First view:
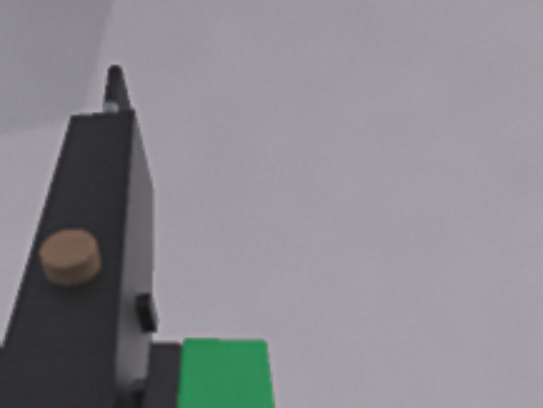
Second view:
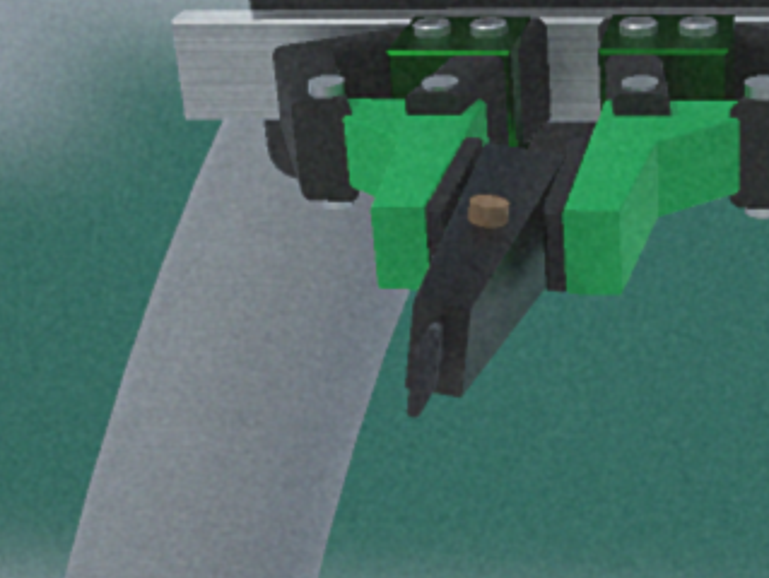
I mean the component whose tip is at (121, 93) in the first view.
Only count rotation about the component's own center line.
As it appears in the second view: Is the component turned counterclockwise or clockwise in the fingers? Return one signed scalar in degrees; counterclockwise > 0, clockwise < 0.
-9
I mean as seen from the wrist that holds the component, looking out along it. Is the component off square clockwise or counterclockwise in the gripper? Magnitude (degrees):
9 degrees counterclockwise
